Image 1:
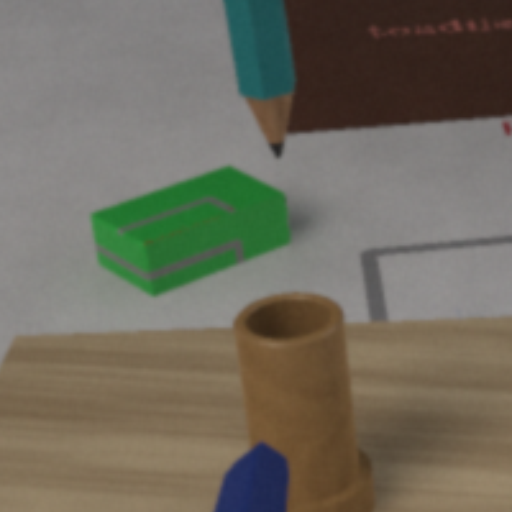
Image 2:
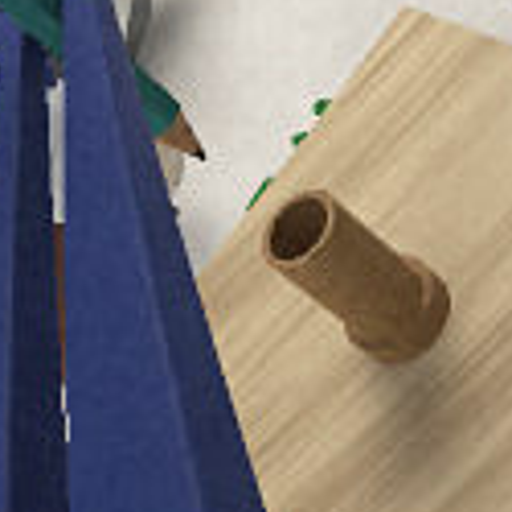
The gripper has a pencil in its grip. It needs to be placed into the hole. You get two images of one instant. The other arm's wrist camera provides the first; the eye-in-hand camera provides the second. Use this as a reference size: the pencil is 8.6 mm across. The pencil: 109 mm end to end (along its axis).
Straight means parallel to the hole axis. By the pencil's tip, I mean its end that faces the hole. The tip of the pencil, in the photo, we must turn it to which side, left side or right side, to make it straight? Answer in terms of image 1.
left

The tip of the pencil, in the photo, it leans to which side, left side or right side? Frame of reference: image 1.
right

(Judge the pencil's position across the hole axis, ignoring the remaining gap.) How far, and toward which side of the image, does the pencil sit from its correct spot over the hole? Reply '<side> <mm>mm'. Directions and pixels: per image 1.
right 1.3mm

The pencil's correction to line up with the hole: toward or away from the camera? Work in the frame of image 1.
Toward

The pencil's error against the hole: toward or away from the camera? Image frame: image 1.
Away
